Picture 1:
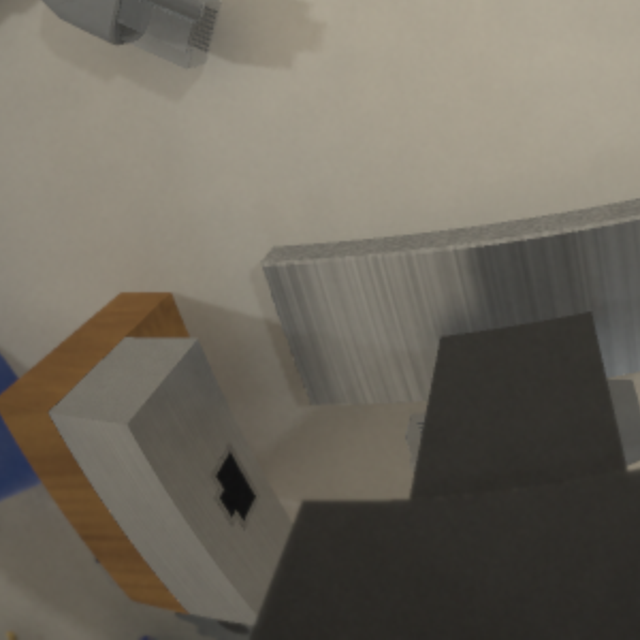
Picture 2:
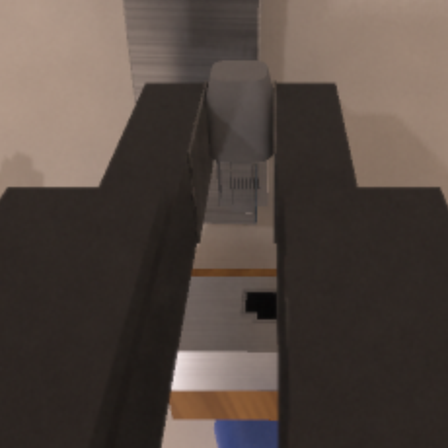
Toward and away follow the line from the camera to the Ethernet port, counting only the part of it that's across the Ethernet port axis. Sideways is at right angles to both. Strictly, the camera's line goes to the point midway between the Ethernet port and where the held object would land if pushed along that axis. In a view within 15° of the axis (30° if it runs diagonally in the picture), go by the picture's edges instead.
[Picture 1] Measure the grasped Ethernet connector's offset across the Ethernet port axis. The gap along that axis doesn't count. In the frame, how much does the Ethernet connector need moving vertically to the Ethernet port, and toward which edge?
6 mm, toward the bottom edge
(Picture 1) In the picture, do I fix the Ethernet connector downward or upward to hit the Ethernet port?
Fix it downward in the picture.
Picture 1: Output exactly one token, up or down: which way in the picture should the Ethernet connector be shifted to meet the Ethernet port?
down
